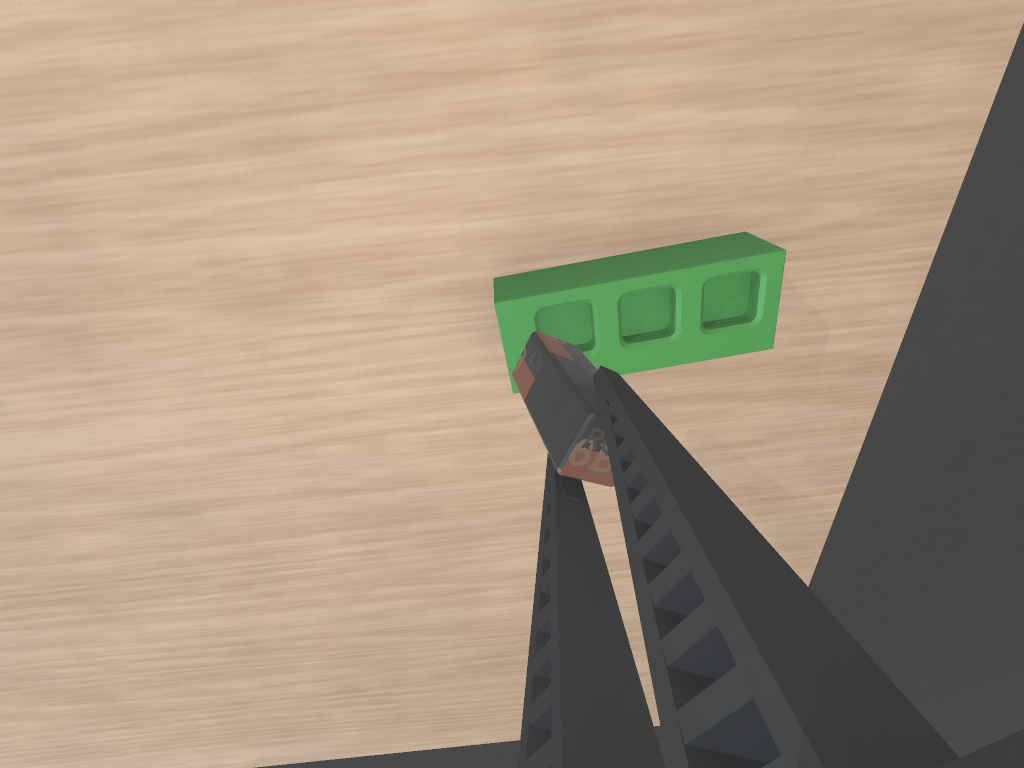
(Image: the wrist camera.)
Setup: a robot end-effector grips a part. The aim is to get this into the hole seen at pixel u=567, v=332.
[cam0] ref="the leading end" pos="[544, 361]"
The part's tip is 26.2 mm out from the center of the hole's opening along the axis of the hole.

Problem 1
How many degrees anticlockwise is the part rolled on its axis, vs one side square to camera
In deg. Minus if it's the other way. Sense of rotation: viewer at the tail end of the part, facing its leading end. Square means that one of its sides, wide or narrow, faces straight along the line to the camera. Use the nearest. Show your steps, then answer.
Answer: Across its leading end, its midline runs from [533, 382] to [555, 339]
Square to the camera, that would run from [523, 375] to [565, 347]
So it's rolled about 33° anticlockwise
Answer: +33

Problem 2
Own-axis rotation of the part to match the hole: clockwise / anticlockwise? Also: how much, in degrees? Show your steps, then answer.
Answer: Across its leading end, its midline runs from [533, 382] to [555, 339]
Matched to the hole, that would run from [548, 382] to [541, 339]
So it's rolled about 36° clockwise
Answer: 36° anticlockwise

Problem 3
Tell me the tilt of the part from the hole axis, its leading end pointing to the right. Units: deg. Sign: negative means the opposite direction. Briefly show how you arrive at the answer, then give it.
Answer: Leading end at [544, 361]
50 mm back along its center line: [592, 434]
If it were straight, that would be at [562, 442]
The difference has a component of 31.6 px to the right
At about 3.49 px/mm, that's 31.6 / 3.49 = 9.1 mm
Its tail end leans asin(9.1 / 50) = 10° that way, so its leading end points to the left
Answer: -10

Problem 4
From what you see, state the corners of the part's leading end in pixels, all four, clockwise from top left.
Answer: [533, 331], [577, 347], [554, 389], [512, 375]

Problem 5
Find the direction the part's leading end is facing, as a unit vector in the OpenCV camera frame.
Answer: [-0.23, -0.47, 0.85]

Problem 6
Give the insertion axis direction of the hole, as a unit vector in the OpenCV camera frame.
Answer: [-0.05, -0.51, 0.86]

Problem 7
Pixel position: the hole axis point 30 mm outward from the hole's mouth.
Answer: [579, 364]

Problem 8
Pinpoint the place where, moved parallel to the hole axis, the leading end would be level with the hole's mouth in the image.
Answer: [538, 333]
